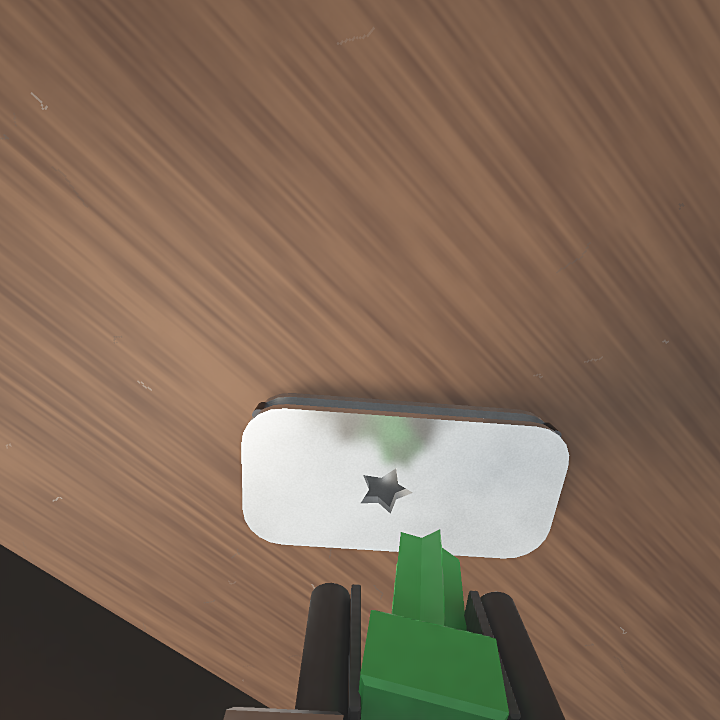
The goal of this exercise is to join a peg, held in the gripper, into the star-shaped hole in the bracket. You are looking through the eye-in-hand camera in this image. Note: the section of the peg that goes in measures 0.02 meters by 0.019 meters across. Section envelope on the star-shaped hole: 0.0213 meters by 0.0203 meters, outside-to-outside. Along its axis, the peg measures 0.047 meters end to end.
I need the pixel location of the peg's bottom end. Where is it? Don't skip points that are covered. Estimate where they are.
(425, 553)

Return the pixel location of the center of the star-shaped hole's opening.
(384, 490)

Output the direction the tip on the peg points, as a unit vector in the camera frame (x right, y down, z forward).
[0.18, -0.27, 0.95]

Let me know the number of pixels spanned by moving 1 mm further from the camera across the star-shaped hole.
2.2

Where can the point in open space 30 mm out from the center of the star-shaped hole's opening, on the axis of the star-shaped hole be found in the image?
(390, 552)

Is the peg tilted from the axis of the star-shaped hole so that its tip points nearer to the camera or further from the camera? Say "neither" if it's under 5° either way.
neither

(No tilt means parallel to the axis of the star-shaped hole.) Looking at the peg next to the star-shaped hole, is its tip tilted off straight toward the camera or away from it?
Its tip is tilted off away from the camera.

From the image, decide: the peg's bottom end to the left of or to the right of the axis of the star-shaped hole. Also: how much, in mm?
10.7 mm right

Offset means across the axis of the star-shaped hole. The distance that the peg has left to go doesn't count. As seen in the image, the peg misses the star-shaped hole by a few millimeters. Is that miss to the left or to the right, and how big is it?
To the right, 10.7 mm

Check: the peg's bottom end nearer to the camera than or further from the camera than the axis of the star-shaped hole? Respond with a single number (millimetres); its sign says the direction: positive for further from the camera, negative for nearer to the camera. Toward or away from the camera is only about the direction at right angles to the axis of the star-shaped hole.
+3.1

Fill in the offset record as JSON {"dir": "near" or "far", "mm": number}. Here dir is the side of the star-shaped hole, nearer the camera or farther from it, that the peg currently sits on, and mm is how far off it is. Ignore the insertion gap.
{"dir": "far", "mm": 3.1}

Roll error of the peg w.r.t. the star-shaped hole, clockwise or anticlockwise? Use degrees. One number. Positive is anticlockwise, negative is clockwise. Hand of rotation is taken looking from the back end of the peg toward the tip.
+1

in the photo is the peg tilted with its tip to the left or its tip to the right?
right
